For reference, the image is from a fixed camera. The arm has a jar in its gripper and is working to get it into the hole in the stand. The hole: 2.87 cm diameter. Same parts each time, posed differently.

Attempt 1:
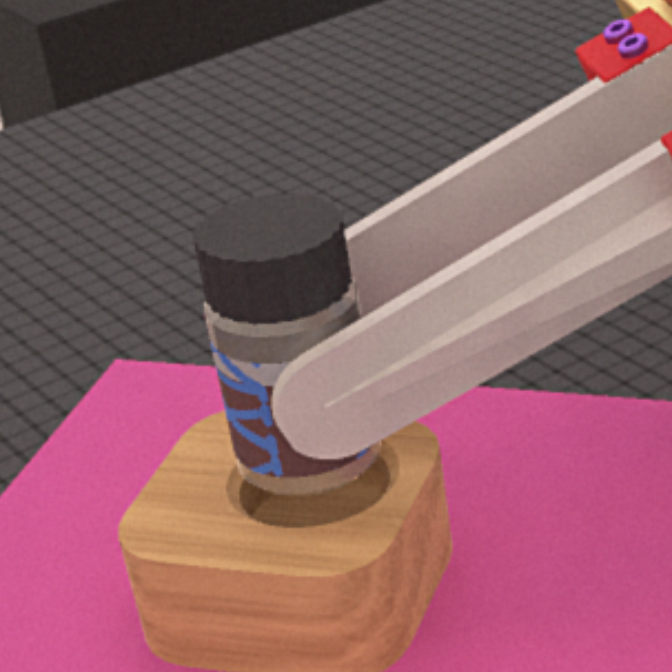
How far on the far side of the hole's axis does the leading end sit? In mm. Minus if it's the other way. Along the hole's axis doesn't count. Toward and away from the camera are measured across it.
0
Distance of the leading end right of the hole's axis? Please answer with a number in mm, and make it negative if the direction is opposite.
0
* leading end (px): (310, 460)
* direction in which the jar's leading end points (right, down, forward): [0.06, 0.82, 0.57]

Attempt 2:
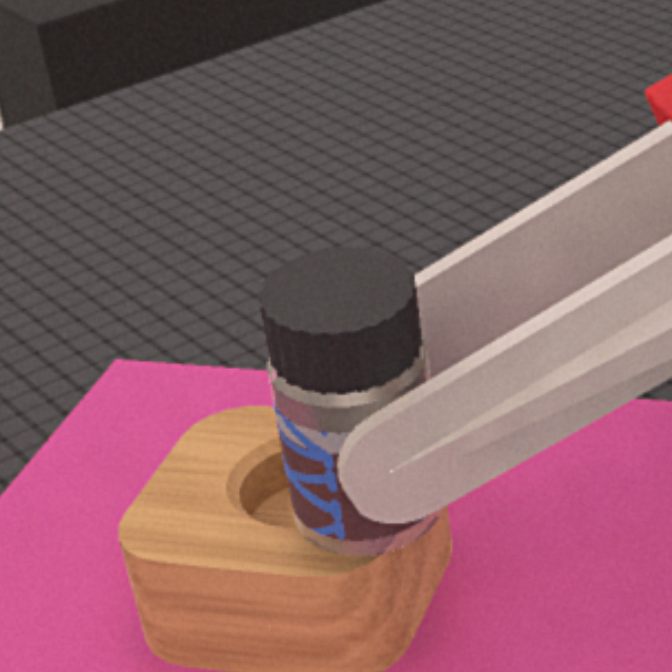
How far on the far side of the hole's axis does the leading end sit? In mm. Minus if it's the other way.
-17
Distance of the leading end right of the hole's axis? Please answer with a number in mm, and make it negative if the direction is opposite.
+9
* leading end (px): (370, 513)
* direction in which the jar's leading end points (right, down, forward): [0.03, 0.77, 0.64]

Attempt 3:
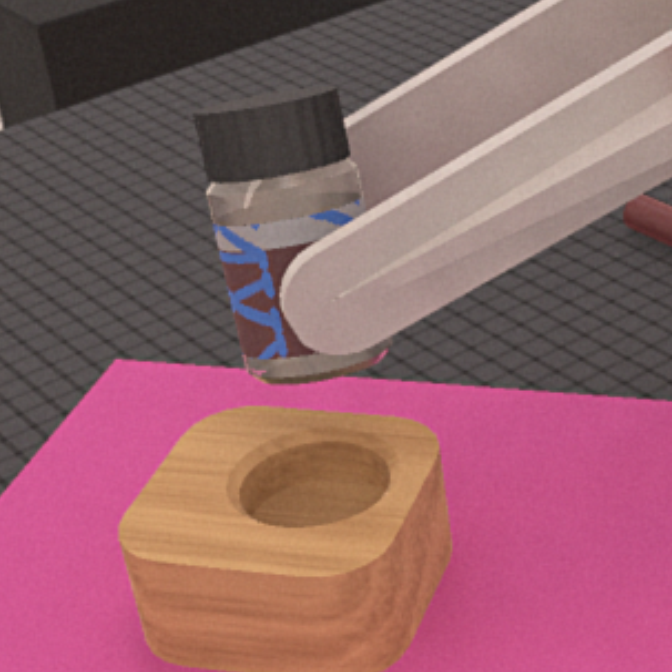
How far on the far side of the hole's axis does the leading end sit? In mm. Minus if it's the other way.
+3
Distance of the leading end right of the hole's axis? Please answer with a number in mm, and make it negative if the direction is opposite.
+5
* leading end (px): (321, 366)
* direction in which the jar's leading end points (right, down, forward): [0.16, 0.94, 0.30]

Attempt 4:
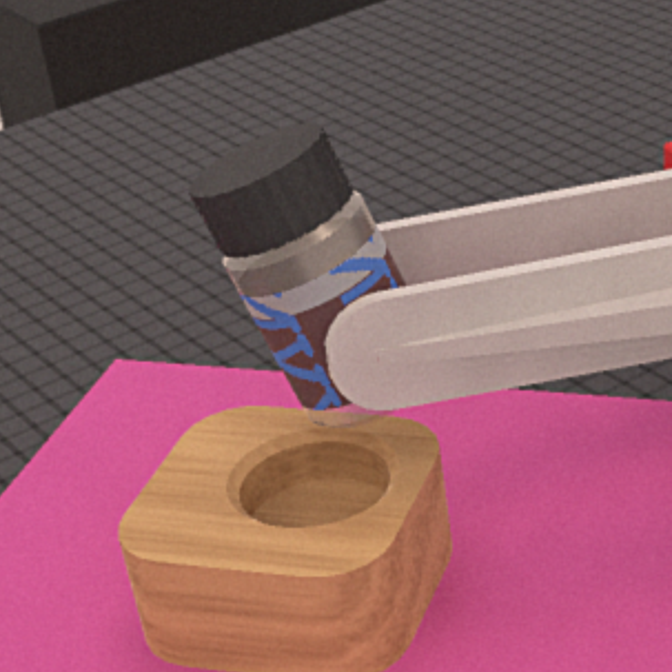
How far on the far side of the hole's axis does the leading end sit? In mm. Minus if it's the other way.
+1
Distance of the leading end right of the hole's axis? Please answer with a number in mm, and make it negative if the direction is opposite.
+14
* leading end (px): (377, 391)
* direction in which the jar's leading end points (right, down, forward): [0.38, 0.80, 0.47]

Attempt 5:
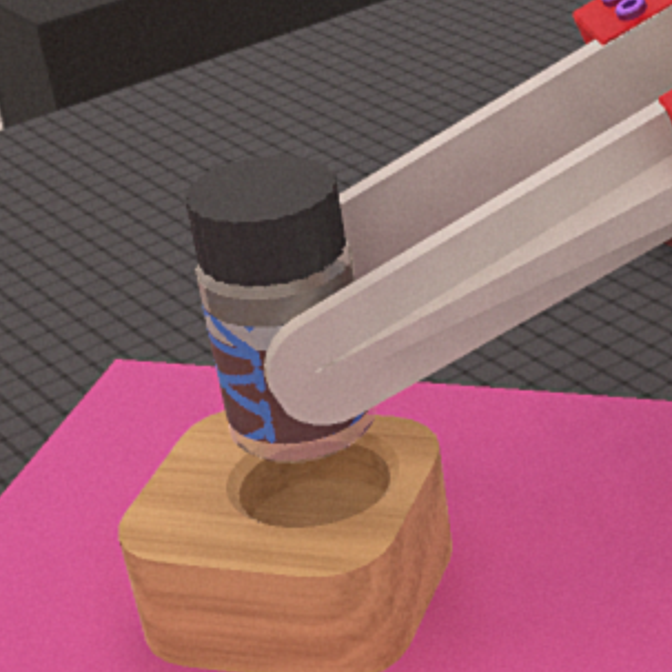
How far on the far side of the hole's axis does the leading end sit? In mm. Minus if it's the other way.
0
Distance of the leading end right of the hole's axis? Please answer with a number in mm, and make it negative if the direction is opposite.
0
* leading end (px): (304, 427)
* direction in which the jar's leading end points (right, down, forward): [0.06, 0.82, 0.57]
